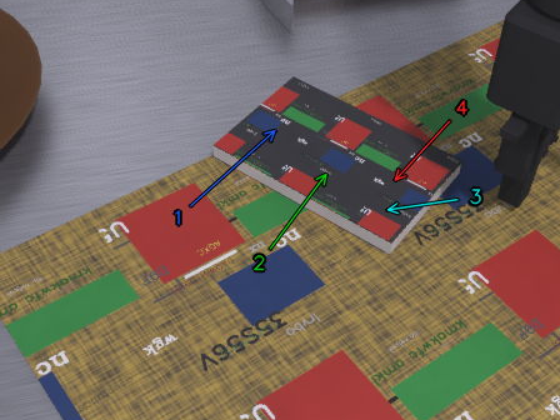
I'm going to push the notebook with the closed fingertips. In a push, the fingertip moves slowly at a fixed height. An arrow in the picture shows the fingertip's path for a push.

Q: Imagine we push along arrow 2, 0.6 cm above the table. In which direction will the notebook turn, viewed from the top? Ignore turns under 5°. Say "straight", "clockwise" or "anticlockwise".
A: straight
